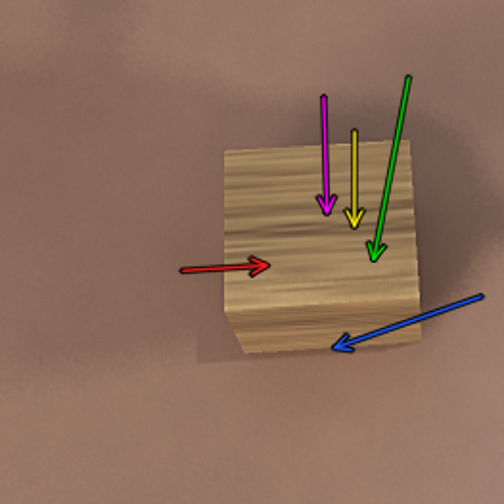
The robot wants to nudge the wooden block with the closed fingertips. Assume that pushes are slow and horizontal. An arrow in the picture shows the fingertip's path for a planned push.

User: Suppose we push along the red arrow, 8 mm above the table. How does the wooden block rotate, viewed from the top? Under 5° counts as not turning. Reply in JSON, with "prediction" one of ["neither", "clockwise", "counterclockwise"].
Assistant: {"prediction": "neither"}
